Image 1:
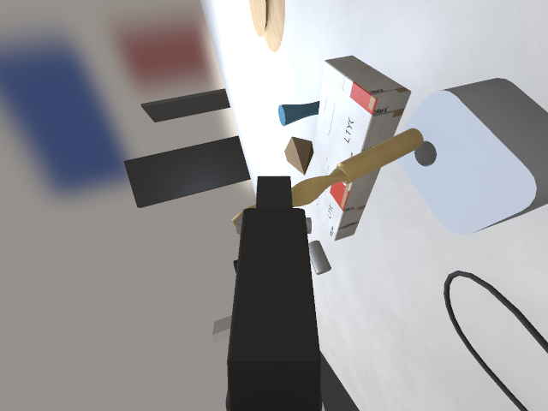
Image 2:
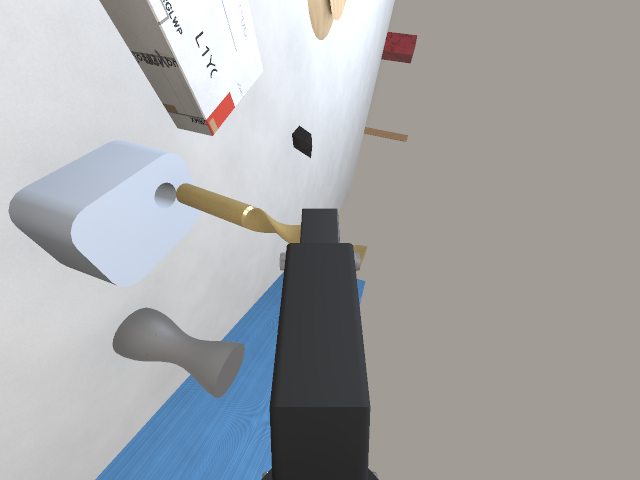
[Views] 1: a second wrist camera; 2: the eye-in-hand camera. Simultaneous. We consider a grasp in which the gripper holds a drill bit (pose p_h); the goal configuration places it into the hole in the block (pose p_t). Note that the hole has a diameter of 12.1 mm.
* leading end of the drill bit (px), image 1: [415, 137]
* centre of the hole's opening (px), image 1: [425, 153]
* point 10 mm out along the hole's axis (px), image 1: [407, 158]
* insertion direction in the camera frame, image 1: [0.94, -0.27, 0.18]
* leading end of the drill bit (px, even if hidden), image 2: [183, 192]
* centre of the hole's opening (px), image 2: [165, 195]
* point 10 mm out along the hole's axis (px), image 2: [184, 201]
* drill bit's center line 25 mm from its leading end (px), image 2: [222, 207]
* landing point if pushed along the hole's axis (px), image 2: [179, 191]
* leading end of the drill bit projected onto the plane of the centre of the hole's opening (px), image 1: [419, 136]

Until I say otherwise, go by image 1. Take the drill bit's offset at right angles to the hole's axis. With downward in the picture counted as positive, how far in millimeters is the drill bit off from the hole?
-8 mm

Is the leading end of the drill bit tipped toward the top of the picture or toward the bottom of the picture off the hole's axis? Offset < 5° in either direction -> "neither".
up

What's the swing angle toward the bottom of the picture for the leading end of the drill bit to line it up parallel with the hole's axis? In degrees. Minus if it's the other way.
+10

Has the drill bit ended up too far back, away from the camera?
Yes

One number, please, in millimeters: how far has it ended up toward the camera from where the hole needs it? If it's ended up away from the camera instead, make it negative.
-1 mm

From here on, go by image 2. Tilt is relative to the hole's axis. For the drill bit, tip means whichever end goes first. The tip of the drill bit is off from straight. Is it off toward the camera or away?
away

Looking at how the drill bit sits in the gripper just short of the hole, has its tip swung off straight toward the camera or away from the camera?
Its tip has swung 10° away from the camera.

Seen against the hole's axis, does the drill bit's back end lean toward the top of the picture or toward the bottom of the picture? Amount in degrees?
4° down

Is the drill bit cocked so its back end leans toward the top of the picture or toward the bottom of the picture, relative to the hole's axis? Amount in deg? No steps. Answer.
4° down
